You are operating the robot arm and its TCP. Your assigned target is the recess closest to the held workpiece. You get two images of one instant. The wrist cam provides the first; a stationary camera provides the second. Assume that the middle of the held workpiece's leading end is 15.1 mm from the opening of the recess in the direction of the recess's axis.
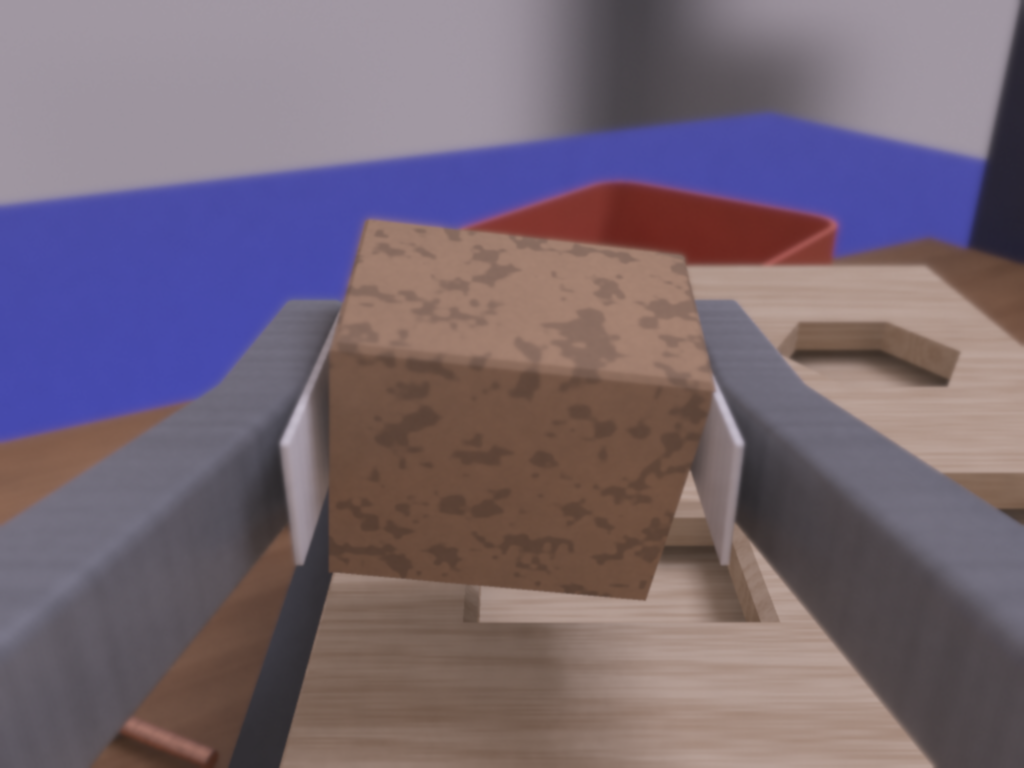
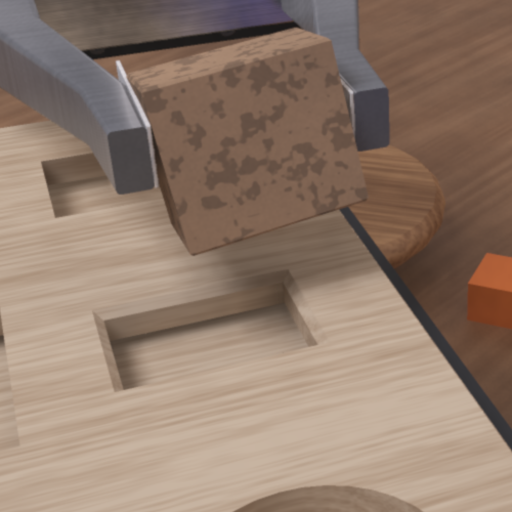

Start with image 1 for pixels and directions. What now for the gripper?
Tilt the held workpiece's top 8 deg left and 13 deg away from the camera, pivoting on its lower end. Move the held workpiece 15.7 mm right and 12.8 mm away from the camera. Then guide it straight in.
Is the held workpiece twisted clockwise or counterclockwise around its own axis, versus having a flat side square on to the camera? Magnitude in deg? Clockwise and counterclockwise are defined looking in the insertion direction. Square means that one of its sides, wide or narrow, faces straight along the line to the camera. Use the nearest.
counterclockwise, 5 deg
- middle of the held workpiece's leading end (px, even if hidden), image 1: [491, 512]
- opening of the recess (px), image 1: [611, 556]
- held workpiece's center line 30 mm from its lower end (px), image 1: [523, 312]
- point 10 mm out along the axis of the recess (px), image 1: [614, 495]
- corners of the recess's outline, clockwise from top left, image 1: [482, 507], [724, 507], [763, 613], [477, 613]
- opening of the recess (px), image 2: [208, 325]
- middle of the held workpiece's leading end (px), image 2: [267, 213]
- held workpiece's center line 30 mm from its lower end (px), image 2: [227, 67]
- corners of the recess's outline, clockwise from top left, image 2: [102, 313], [282, 275], [318, 339], [122, 384]
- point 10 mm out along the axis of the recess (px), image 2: [202, 282]
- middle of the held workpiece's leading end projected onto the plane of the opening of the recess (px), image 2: [273, 278]
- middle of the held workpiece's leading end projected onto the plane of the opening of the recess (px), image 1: [492, 611]
